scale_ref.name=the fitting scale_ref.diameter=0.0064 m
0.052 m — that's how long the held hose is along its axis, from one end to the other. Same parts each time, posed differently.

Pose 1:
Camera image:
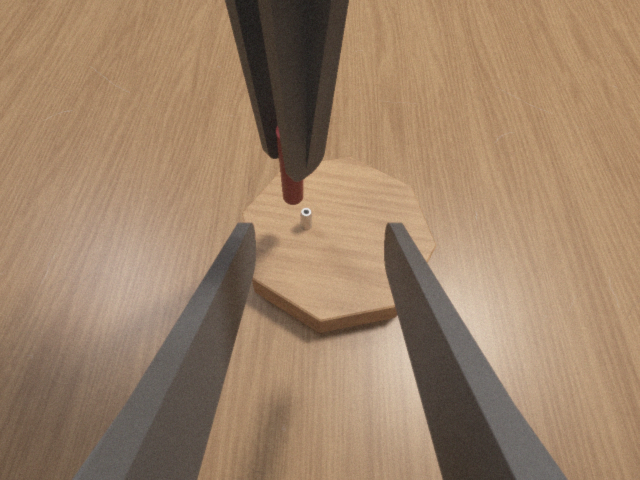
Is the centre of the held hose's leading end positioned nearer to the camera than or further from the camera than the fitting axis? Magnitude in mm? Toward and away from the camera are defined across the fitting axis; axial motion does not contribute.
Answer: 2 mm nearer
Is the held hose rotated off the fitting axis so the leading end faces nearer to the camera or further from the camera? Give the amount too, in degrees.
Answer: 10° further
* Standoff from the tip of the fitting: 16 mm

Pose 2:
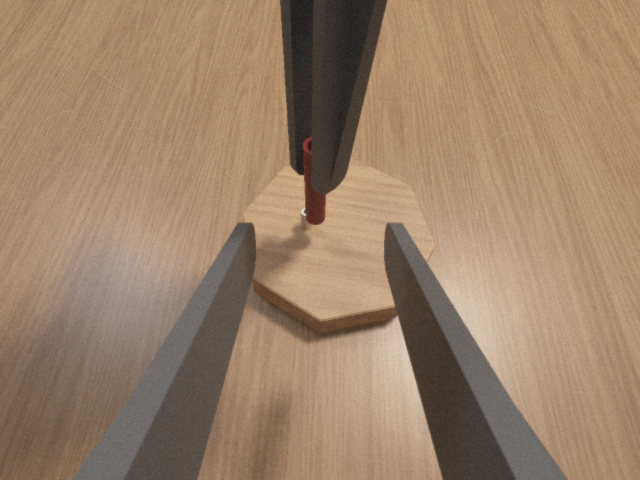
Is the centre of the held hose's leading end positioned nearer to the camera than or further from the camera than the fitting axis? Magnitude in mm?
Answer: 5 mm nearer
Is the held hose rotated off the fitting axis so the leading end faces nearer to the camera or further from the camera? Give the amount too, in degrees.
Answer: 1° further
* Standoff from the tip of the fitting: 3 mm

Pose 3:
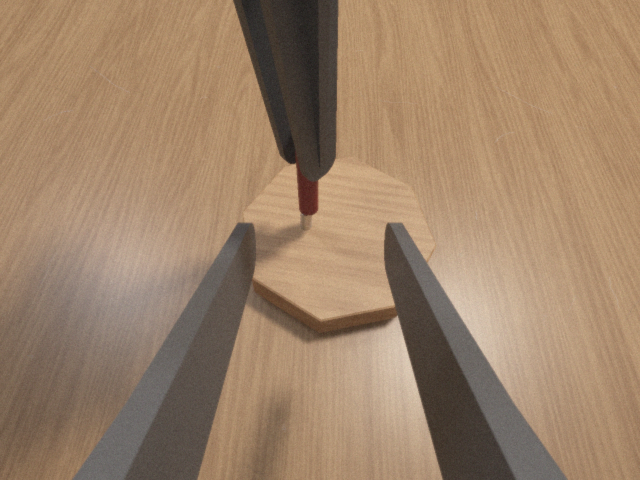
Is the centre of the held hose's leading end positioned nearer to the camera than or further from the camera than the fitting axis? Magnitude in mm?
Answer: 0 mm
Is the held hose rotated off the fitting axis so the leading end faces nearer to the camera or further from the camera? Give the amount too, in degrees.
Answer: 3° nearer
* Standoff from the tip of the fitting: 3 mm

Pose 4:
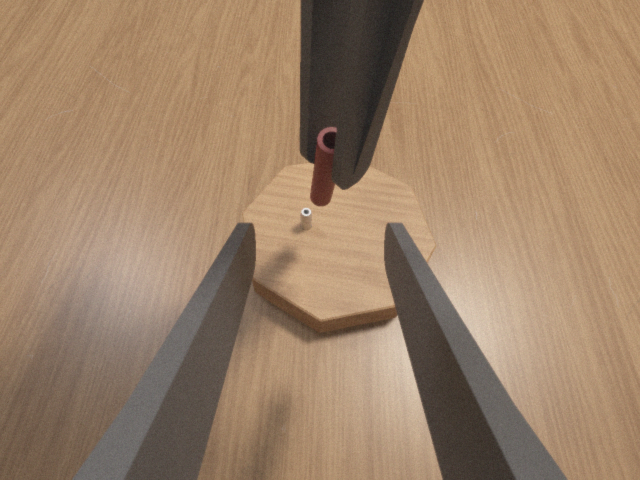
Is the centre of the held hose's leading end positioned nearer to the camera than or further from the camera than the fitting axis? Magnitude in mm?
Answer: 8 mm nearer
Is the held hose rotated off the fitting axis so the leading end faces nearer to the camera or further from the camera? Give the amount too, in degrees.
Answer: 16° further
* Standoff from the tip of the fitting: 24 mm

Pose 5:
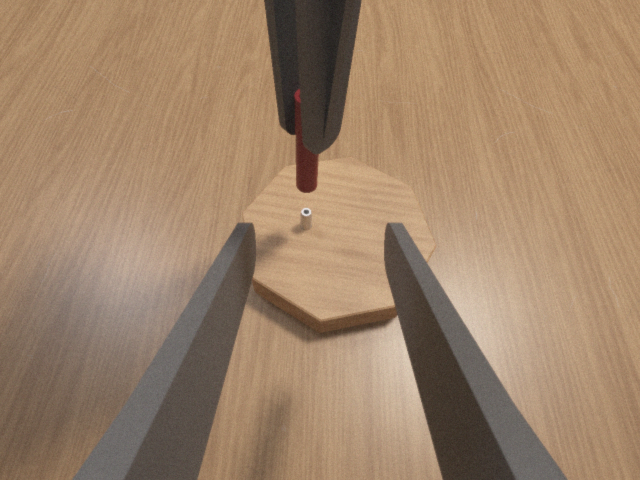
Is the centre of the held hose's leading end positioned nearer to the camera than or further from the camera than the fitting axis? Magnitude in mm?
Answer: 0 mm
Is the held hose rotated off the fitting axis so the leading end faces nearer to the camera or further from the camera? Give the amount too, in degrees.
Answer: 0°
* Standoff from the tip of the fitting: 22 mm
